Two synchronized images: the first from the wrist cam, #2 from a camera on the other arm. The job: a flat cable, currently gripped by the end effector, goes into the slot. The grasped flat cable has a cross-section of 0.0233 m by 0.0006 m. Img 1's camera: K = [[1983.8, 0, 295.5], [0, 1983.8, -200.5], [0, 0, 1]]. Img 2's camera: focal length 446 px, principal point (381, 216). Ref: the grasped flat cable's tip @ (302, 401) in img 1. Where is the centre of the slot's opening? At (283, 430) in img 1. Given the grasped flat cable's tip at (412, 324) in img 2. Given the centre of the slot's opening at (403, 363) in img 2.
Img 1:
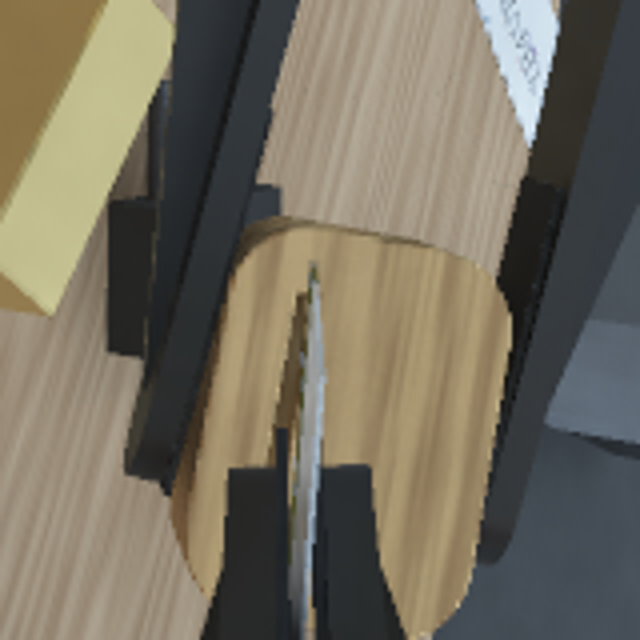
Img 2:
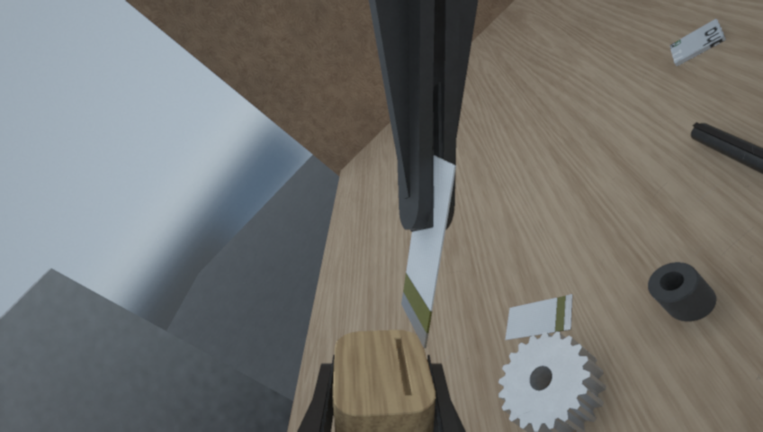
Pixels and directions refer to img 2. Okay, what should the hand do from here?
Swing the flat cable's rear end 6° left and 7° toward the camera, pivoting on its tip. Twist it 7° clockwise, as seen from its rear end. Shift the flat cable 2.3 mm left and 4.6 mm away from the camera. Then guide it straight in.
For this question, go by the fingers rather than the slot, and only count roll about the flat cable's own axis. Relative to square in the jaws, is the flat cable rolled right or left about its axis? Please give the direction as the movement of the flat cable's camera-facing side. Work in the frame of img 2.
Left
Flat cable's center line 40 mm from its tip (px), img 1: (307, 544)
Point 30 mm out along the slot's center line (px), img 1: (337, 495)
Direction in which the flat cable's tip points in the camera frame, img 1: [0.00, 0.07, 1.00]
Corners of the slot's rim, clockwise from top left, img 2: (395, 338), (401, 337), (412, 394), (404, 394)
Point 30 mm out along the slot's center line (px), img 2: (405, 272)
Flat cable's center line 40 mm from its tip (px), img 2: (435, 177)
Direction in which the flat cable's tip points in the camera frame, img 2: [-0.12, 0.96, 0.25]
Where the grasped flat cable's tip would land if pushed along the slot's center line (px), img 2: (410, 375)
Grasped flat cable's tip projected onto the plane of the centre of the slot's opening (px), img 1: (275, 372)
